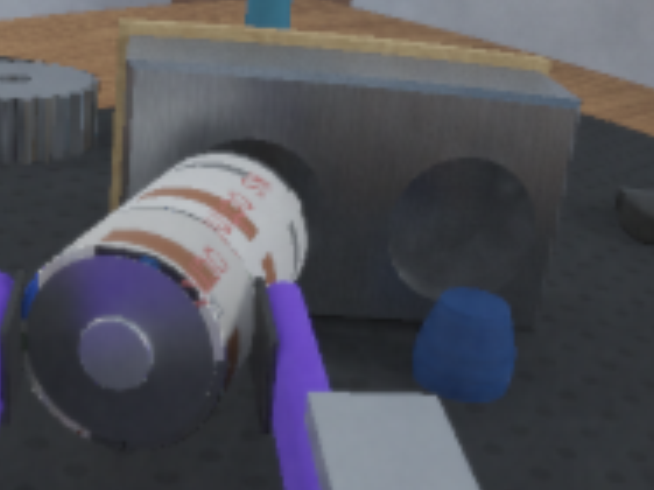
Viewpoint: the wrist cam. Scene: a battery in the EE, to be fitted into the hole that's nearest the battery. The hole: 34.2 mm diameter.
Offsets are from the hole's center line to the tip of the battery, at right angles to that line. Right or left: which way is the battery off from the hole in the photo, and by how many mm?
Left, 4.8 mm

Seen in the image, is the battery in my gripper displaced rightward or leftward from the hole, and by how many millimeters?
Leftward, 4.8 mm

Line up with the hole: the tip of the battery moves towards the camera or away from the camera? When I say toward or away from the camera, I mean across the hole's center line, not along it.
Away

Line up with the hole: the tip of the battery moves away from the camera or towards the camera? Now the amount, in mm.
Away, 3.4 mm

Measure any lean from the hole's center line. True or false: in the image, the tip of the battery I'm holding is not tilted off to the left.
True

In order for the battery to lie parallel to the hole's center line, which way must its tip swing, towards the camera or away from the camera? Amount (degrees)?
Towards, 8°

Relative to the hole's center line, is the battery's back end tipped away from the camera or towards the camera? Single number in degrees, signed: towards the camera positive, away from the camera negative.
8

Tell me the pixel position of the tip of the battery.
[226, 232]

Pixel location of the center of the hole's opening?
[246, 216]

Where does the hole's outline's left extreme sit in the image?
[168, 231]

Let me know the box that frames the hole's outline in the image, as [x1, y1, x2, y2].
[166, 139, 326, 289]

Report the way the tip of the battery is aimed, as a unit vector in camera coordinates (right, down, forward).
[0.35, -0.37, 0.86]

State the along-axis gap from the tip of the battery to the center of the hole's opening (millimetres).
15.6 mm

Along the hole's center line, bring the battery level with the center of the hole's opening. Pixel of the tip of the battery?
[221, 206]

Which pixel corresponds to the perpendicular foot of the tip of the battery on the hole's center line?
[253, 243]

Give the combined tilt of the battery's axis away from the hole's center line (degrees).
19°
